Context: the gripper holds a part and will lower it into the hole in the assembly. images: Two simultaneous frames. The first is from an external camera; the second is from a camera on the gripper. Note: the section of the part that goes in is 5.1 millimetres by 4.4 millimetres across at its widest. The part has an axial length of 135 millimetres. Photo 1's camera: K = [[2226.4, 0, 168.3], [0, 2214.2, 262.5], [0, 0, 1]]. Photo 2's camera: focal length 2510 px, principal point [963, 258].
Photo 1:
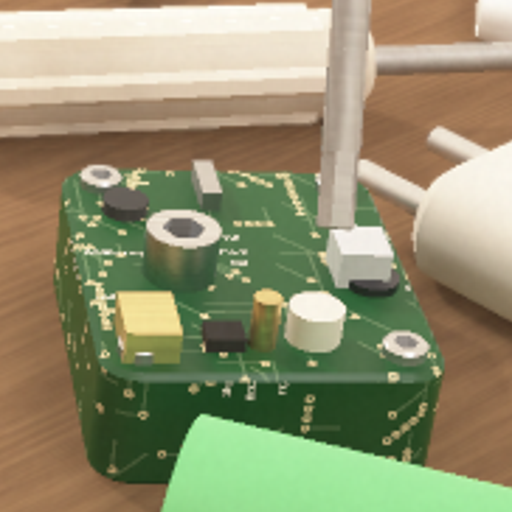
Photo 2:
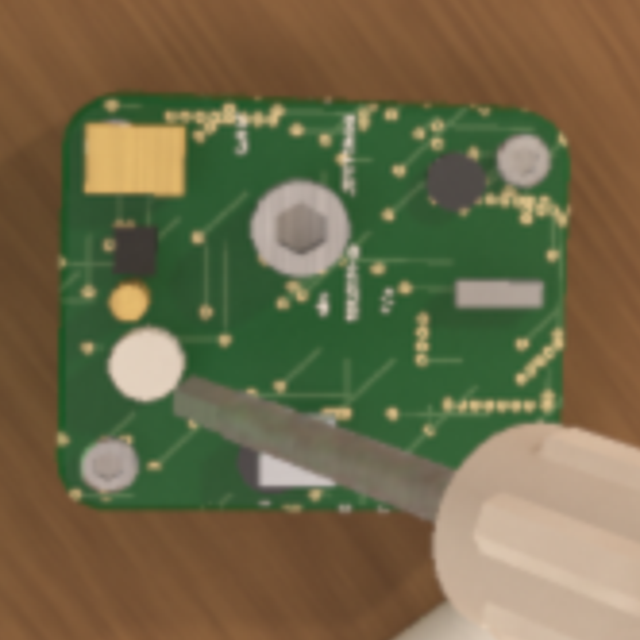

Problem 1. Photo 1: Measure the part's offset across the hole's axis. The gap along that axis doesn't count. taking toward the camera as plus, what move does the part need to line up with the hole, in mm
-6 mm
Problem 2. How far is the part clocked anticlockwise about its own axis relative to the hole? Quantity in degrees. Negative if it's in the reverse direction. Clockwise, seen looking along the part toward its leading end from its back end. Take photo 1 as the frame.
3
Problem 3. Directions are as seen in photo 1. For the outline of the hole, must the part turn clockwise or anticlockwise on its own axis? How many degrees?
Clockwise, 3°
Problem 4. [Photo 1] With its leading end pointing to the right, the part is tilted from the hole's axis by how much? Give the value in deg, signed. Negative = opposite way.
4
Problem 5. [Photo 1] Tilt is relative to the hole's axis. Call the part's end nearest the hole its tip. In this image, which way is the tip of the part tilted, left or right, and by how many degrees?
Right, 4 degrees
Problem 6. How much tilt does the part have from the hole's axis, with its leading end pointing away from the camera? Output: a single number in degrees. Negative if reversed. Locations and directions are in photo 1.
-28
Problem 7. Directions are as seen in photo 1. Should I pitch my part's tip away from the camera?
Yes.
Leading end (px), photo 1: [335, 229]
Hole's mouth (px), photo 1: [184, 228]
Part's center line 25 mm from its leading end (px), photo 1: [349, 35]
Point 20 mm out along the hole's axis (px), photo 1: [200, 94]
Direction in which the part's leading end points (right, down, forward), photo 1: [-0.07, 1.00, 0.04]
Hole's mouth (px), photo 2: [300, 229]
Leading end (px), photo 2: [191, 398]
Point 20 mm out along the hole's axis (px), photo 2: [305, 246]
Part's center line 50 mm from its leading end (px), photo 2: [455, 500]
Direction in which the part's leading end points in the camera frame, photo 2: [-0.69, -0.14, 0.71]
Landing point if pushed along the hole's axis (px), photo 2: [193, 389]
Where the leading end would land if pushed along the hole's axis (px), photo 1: [328, 271]
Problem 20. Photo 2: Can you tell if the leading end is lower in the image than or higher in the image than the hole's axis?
Lower
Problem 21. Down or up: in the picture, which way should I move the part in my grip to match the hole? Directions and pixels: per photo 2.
up
